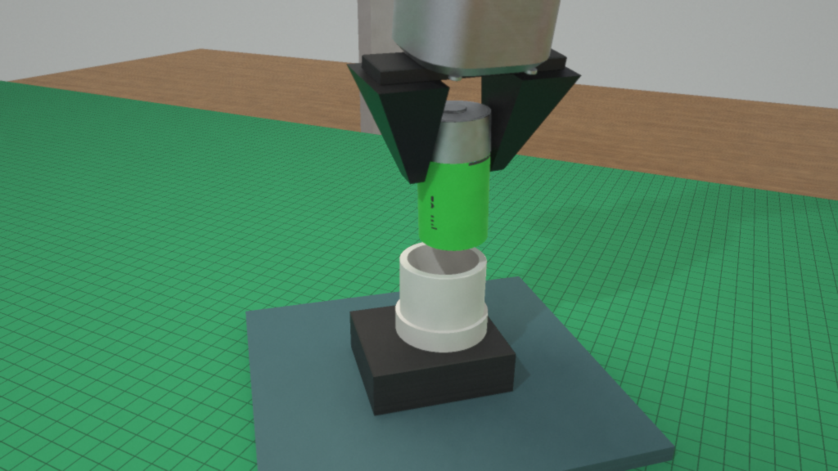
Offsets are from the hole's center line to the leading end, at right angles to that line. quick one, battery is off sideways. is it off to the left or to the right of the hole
to the right

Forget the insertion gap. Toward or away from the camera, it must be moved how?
Toward the camera

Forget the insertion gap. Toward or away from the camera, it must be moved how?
Toward the camera

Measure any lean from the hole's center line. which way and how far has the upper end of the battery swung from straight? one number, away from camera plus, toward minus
-3°

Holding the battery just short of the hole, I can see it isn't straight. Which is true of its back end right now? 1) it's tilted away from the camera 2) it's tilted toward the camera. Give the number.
2

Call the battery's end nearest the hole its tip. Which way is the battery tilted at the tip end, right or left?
Right

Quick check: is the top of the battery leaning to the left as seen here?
Yes.

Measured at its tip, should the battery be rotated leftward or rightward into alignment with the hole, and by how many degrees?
Leftward, 2°
